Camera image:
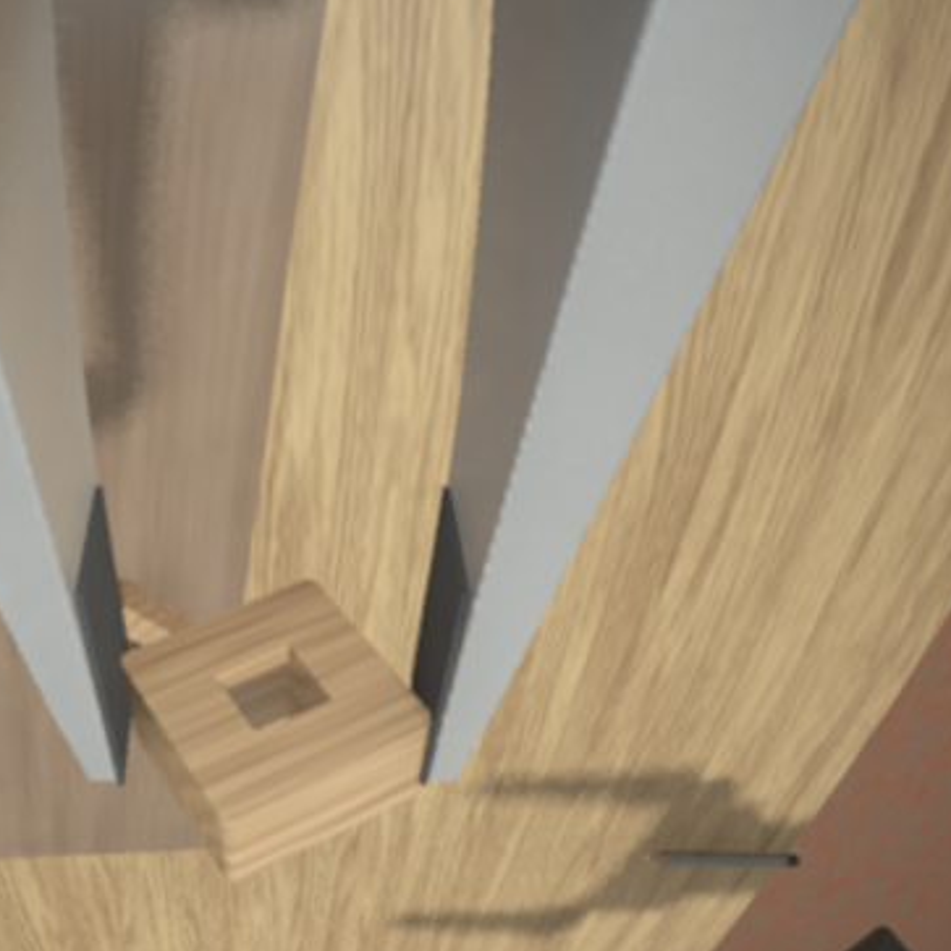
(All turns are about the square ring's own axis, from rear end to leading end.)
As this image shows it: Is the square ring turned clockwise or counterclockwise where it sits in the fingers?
Counterclockwise

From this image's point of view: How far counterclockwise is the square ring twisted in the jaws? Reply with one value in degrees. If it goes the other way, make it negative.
29.9

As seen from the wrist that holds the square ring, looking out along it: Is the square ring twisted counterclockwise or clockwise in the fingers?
Counterclockwise
